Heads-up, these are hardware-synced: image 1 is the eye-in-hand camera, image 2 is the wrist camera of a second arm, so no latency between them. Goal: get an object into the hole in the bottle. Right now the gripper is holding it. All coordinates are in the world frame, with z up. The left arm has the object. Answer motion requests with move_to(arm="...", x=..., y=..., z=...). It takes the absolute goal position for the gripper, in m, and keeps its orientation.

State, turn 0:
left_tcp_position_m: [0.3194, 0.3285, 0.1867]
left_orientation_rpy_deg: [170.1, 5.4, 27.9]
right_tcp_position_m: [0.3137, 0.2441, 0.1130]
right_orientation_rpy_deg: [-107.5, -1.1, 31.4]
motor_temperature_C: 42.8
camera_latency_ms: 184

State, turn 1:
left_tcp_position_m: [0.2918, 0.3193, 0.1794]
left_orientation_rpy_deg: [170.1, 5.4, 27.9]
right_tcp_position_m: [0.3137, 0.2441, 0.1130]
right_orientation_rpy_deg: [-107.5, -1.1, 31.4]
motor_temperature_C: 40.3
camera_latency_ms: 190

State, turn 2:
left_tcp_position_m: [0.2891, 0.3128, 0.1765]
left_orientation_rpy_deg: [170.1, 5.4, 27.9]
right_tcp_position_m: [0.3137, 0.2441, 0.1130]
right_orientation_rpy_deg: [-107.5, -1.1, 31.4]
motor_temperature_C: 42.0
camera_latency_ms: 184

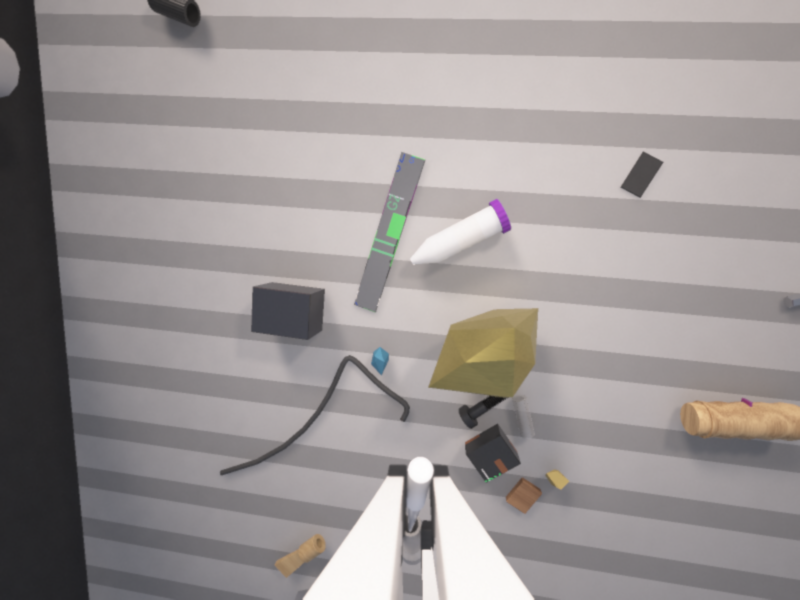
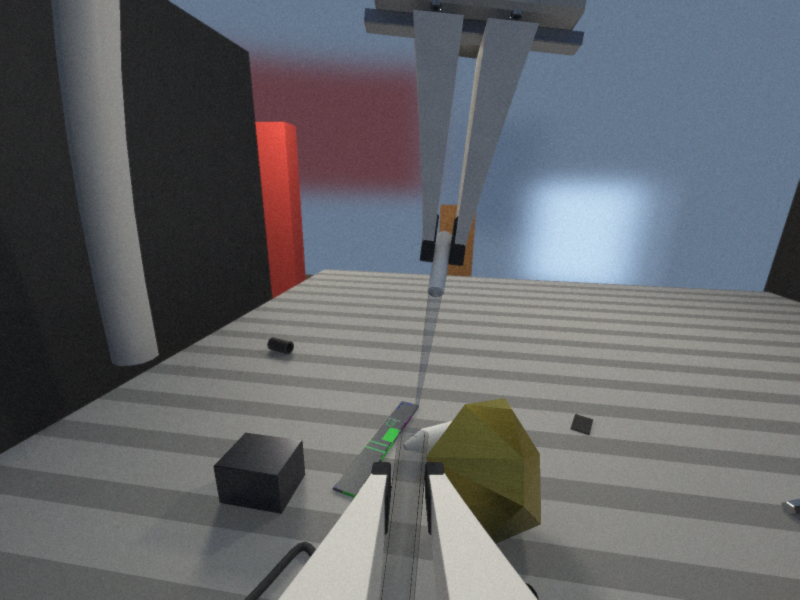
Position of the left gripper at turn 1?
[0.2918, 0.3193, 0.1794]
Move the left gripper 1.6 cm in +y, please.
move_to(arm="left", x=0.2891, y=0.3288, z=0.1765)
